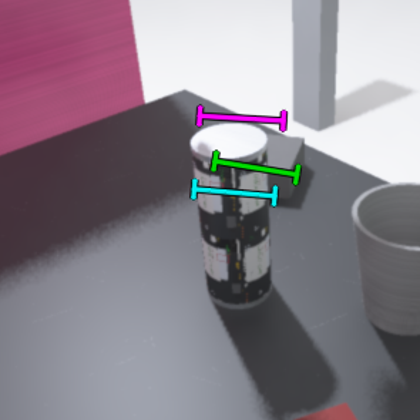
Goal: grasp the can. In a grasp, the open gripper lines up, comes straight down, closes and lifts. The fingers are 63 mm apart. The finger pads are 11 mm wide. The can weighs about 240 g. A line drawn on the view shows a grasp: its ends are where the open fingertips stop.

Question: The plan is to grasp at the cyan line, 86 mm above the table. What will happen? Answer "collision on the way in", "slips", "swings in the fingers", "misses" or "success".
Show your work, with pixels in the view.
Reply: Open fingertips: (194, 189) and (274, 196)
Way in: clear.
The fingers overlap it by 48 mm from their tips.
Width at the pads: 51 mm
Once gripped, the pads press on it about 10° from head-on.
Weight: about 240 g
Center of mass: (234, 219), 10 mm horizontally from the middle of where it's gripped
The pads can hold that.
Answer: success
